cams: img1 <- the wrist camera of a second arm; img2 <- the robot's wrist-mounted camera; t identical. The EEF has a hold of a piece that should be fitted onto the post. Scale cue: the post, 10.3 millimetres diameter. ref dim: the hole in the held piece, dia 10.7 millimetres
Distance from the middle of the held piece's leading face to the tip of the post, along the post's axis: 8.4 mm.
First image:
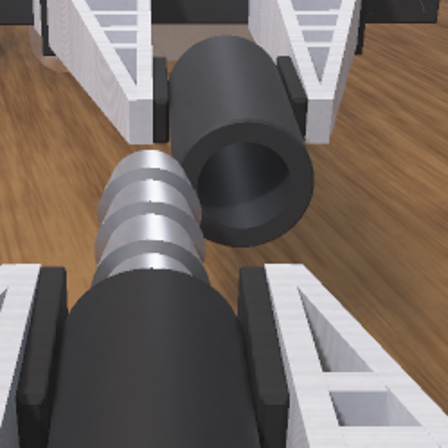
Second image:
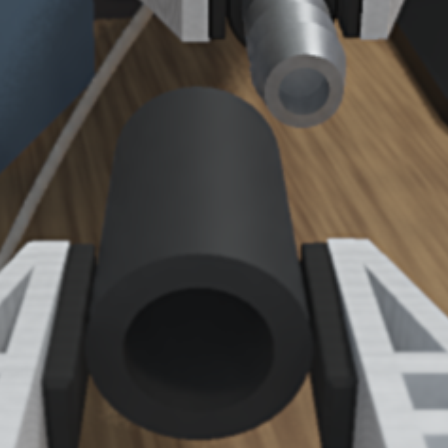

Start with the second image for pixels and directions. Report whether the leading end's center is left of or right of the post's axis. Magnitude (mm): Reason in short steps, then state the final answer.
Leading end at (196, 163), post at (304, 91)
Gap along the axis ≈ 8.4 mm
Pushed straight on, it lands at (196, 129)
Its miss has a component of 111.3 px left
Scale that way ≈ 9.86 px/mm
Offset = 111.3 / 9.86 = 11.3 mm
Final answer: 11.3 mm left
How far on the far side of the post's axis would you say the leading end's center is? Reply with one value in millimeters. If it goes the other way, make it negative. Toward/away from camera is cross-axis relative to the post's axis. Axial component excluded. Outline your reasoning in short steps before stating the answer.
The second image: leading end at (196, 163), post at (304, 91)
The first image: leading end at (244, 186), post at (148, 185)
Let g be the gap along the axis, d the offset away from the second image's camera, and s the offset to the right in the second image
s ≈ -11.3 mm
In the second image it looks 4.0 mm out along the axis: 0.37 g + 0.92 d + 0.13 s = 4.0
In the first image it looks -0.3 mm out along the axis: 0.42 g - 0.9 d + 0.13 s = -0.3
Solving: g = 8.3 mm, d = 2.6 mm
Final answer: 2.6
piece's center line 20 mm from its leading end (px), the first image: (230, 121)
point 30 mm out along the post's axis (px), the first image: (146, 88)
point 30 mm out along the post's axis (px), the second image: (340, 234)
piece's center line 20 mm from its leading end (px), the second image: (197, 269)
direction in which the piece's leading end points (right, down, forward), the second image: [0.03, -0.48, 0.88]
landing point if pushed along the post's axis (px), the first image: (251, 219)
